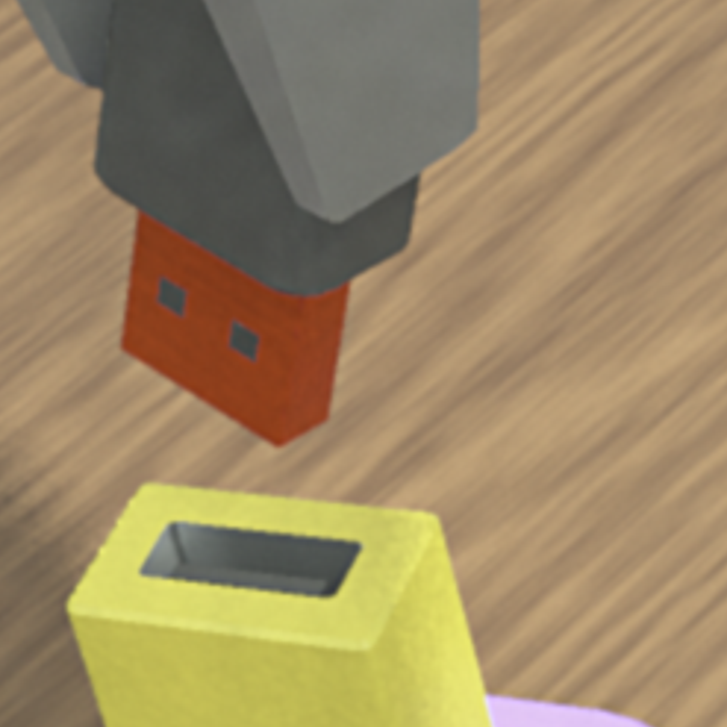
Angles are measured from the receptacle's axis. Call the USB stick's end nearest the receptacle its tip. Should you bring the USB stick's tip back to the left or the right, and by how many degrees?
The right, 20°
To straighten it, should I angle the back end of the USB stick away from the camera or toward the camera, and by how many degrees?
Away from the camera, 3 degrees
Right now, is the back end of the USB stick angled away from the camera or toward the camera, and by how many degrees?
Toward the camera, 3 degrees
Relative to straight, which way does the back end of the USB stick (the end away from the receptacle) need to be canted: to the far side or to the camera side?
Far side
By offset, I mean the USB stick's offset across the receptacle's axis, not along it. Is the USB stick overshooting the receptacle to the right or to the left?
right
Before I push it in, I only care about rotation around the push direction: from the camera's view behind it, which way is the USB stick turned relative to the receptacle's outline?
Clockwise
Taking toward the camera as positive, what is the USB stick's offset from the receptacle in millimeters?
0.9 mm
